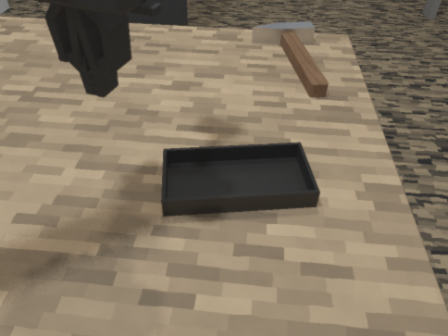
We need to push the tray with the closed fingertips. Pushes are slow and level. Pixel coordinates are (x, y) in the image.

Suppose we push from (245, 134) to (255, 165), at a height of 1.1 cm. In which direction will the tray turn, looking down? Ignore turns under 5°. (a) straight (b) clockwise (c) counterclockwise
b
